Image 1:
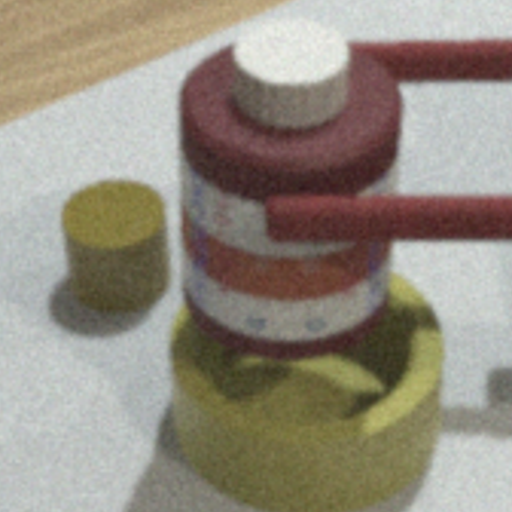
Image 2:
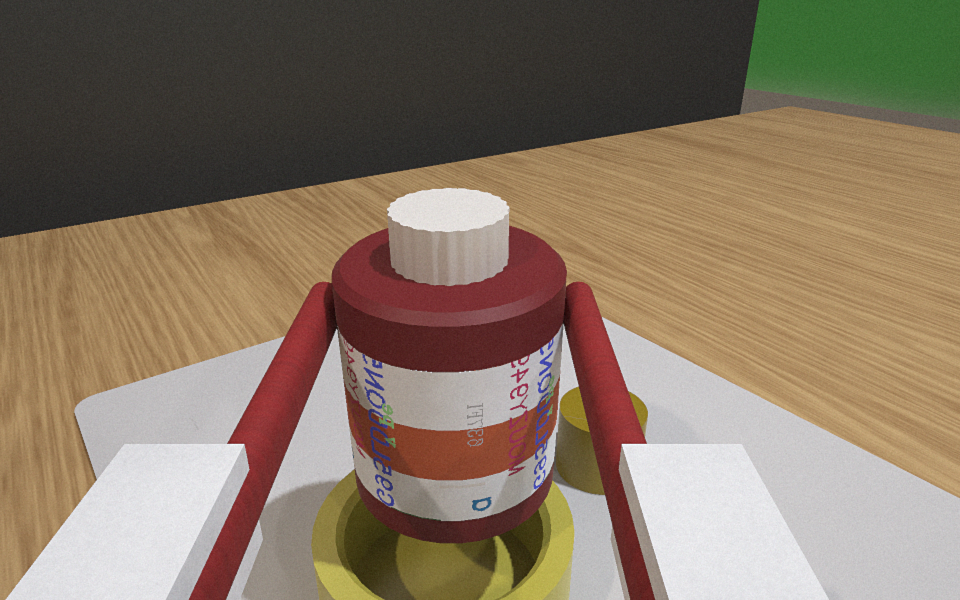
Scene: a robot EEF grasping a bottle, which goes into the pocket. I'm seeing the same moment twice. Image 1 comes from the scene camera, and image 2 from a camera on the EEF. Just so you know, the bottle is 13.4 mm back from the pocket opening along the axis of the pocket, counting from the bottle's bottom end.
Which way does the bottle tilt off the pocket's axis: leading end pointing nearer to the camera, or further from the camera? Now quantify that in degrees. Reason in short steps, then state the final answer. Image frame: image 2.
If it were straight, the bottle would be seen about 49° from end-on
It's seen about 47° from end-on
Its rear end leans 49 - 47 = 2° nearer to the camera, so its leading end points further from the camera
Final answer: 2 deg further
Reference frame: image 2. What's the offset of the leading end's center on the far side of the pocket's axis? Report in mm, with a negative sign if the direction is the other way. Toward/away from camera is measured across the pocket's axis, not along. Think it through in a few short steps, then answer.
Image 2: leading end at [455, 470], pocket at [444, 521]
Image 1: leading end at [285, 293], pocket at [305, 340]
Let g be the gap along the axis, d the offset away from image 2's camera, and s the offset to the right in image 2
s ≈ 3.4 mm
In image 2 it looks 12.8 mm out along the axis: 0.71 g + 0.7 d - 0.01 s = 12.8
In image 1 it looks -4.8 mm across the axis (right is positive): -1.0 d - 0.04 s = -4.8
Solving: g = 13.5 mm, d = 4.7 mm
Final answer: 4.7
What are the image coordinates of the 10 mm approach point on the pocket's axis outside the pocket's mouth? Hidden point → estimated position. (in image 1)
[304, 311]
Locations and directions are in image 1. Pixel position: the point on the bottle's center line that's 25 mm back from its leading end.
[287, 217]
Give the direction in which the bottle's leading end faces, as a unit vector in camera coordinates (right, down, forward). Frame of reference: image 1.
[0.04, 0.80, 0.59]
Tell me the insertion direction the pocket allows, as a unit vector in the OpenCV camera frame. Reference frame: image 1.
[0.08, 0.80, 0.59]
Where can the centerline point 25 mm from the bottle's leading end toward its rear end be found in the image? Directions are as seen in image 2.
[453, 395]
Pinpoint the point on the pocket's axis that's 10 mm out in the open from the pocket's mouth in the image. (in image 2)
[443, 493]
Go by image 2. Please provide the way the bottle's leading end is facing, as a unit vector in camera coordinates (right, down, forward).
[0.00, 0.88, 0.48]
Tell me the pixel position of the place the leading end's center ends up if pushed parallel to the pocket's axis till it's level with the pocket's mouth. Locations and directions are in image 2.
[455, 508]
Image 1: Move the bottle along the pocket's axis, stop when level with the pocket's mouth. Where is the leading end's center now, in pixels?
[286, 331]
